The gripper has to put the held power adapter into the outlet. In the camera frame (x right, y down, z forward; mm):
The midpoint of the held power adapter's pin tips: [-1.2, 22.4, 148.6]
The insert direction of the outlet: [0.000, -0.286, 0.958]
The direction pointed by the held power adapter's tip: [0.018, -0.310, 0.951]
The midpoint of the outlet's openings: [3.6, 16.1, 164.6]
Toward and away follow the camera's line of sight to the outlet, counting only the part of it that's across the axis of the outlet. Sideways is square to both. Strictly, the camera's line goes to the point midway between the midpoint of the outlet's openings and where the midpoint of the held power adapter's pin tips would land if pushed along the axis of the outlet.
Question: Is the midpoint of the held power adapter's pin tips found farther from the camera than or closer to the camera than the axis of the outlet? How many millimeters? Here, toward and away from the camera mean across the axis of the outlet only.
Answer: farther, 1.3 mm

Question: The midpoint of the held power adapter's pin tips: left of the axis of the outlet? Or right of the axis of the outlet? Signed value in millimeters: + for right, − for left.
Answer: -4.9

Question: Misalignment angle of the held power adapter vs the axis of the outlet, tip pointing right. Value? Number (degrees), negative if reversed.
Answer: 1

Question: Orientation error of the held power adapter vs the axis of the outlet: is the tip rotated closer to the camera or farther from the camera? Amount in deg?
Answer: closer, 1 degree
